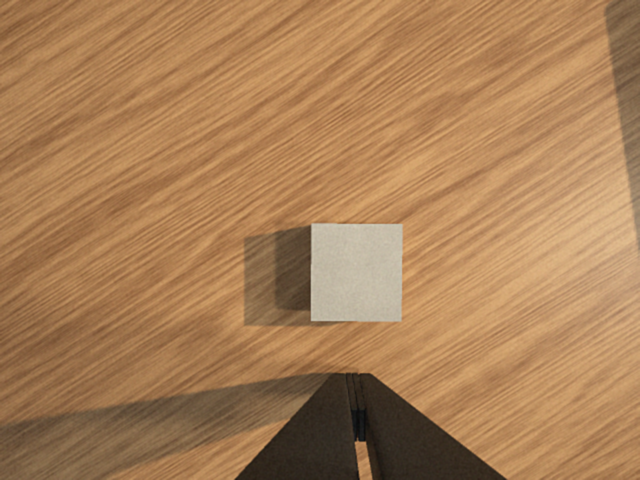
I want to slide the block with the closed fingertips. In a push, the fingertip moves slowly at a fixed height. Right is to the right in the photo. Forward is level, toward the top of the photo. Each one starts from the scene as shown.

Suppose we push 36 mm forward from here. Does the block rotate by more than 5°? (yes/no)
no

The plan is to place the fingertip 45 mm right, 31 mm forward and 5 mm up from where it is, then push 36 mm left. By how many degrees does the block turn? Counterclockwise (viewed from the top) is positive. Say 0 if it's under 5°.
-28

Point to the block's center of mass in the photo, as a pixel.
(354, 270)
